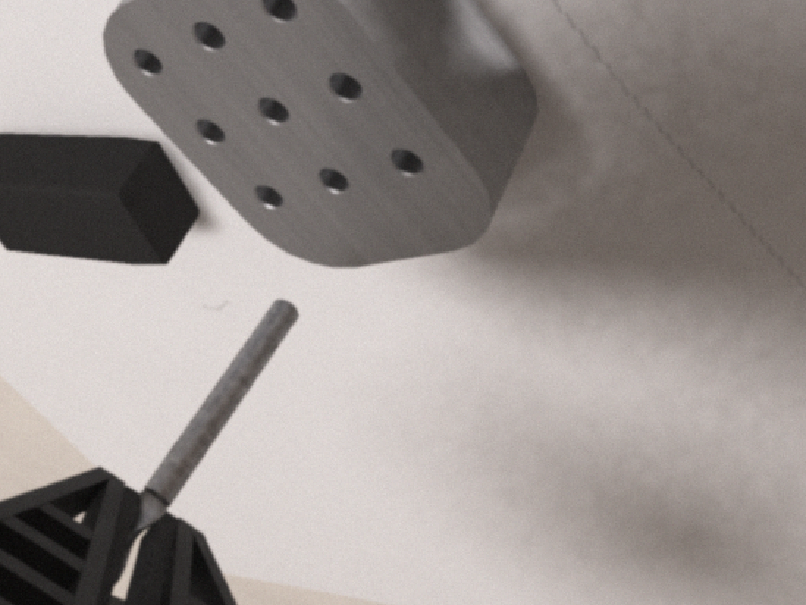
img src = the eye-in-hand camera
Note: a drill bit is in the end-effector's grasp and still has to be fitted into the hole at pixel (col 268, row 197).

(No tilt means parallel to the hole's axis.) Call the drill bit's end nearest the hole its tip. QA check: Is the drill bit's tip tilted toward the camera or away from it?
The tip is tilted 4.5° toward the camera.

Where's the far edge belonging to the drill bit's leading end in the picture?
(284, 311)

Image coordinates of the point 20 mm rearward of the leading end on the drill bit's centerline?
(192, 444)

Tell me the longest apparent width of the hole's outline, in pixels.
30

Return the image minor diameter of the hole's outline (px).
17

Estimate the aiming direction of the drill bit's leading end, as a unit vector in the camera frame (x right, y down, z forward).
[0.52, -0.70, 0.49]

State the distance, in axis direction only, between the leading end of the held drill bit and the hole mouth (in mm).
11.6

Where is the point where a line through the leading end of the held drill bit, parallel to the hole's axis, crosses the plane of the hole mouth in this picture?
(328, 234)
